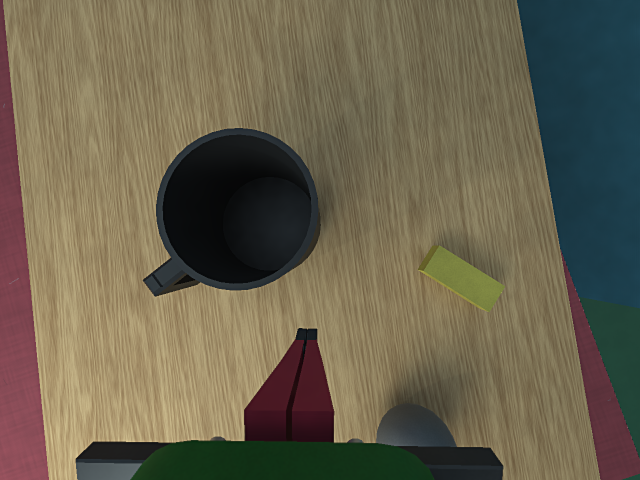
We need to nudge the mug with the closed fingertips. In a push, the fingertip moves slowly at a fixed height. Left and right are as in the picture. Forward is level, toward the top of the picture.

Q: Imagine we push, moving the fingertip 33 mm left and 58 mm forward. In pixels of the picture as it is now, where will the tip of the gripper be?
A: (250, 240)

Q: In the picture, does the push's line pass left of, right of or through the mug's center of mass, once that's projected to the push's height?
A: Through it

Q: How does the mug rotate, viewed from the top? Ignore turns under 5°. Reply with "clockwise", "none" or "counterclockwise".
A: none

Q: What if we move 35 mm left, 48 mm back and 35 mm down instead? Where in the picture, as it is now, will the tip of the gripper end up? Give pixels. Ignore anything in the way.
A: (260, 395)

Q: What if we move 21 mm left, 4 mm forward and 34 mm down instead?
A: (281, 320)
